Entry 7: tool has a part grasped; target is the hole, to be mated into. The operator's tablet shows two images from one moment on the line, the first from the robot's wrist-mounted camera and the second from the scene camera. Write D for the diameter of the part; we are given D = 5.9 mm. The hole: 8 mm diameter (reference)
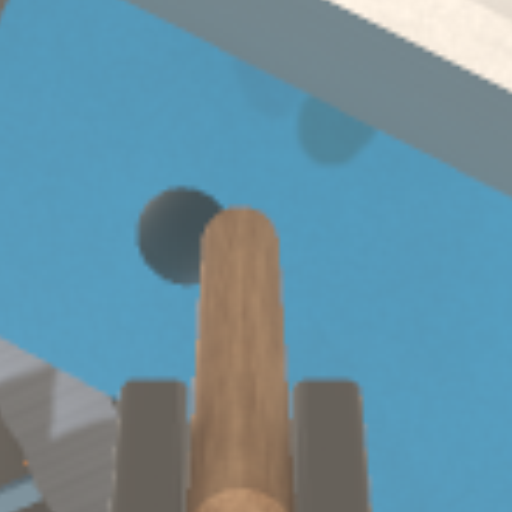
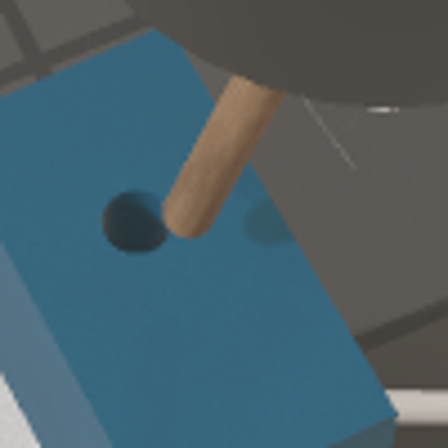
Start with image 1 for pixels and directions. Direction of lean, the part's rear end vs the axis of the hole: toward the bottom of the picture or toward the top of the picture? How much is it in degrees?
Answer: 1 deg up
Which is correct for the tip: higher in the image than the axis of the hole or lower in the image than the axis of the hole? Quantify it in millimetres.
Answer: 1.5 mm higher
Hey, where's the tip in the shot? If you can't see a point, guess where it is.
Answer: (240, 241)
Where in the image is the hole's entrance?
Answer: (185, 236)
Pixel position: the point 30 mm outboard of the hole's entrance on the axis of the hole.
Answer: (90, 343)
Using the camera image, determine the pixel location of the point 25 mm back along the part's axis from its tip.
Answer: (240, 330)
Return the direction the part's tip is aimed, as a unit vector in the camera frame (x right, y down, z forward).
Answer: [0.00, -0.07, 1.00]
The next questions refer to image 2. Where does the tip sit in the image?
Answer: (187, 215)
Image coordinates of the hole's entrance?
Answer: (136, 222)
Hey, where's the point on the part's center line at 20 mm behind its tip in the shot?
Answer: (222, 151)
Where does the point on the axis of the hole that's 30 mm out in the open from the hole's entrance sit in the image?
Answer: (142, 95)
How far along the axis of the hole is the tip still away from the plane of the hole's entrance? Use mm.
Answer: 6.4 mm
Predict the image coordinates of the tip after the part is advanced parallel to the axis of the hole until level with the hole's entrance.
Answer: (185, 241)
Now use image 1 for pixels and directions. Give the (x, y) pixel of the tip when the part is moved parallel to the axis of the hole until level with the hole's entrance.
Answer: (256, 221)
